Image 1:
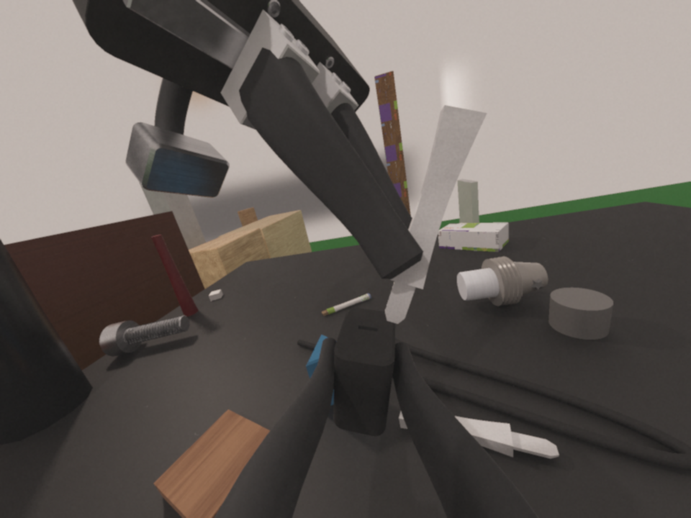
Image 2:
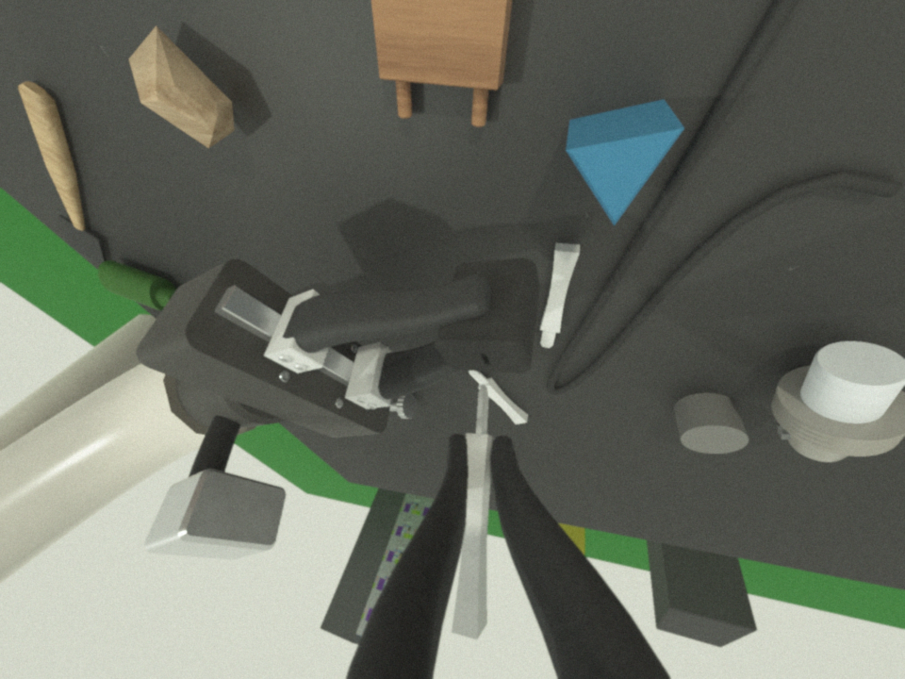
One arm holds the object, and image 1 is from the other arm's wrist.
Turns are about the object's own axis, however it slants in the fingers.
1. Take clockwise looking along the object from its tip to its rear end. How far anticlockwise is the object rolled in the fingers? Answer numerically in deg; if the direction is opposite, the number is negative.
-20
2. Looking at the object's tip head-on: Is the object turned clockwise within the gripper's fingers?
Yes
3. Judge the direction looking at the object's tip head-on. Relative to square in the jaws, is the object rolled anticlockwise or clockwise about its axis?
Clockwise
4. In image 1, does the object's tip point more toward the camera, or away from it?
Away
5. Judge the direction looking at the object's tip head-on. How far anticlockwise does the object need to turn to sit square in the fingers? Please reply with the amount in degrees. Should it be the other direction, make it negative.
+20
